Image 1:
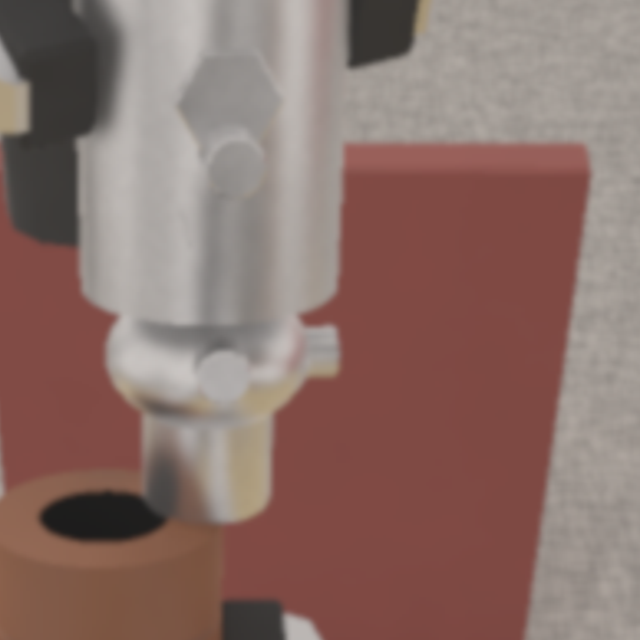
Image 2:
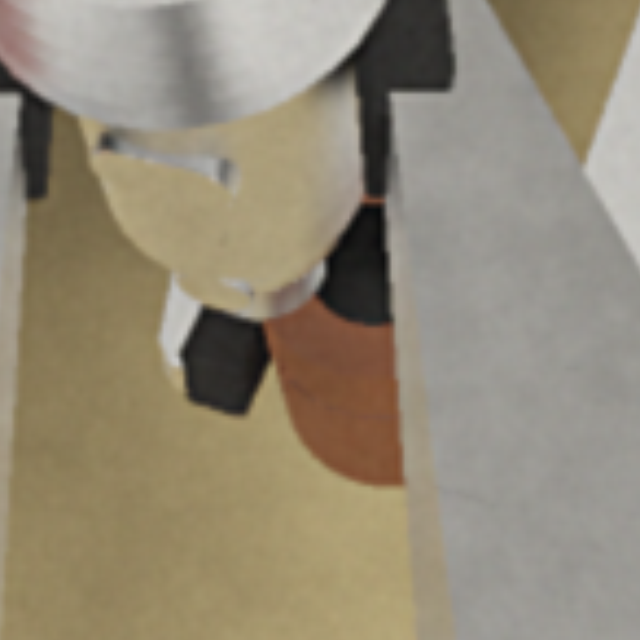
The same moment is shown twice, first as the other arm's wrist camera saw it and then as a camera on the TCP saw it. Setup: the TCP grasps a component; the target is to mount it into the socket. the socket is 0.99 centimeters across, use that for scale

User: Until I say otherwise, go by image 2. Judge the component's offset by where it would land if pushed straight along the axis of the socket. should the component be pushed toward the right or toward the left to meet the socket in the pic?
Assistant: toward the right
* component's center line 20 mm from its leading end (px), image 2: (230, 135)
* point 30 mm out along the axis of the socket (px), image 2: (343, 62)
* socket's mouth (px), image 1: (103, 516)
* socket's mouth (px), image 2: (374, 263)
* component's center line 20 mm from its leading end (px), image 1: (209, 238)
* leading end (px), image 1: (206, 499)
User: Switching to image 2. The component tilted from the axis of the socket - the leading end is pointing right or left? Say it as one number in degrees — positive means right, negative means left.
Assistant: 0
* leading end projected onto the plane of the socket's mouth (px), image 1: (206, 500)
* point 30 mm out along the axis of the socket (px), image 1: (94, 105)
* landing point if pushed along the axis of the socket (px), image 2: (262, 262)
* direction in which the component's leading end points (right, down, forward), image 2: [0.11, 0.45, 0.88]
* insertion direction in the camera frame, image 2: [0.11, 0.45, 0.88]
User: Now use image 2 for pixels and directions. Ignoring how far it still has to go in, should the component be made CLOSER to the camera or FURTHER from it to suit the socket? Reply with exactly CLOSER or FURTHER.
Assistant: CLOSER
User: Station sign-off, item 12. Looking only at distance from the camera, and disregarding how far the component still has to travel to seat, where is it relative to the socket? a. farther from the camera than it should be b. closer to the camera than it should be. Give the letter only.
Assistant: a
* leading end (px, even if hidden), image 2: (262, 261)
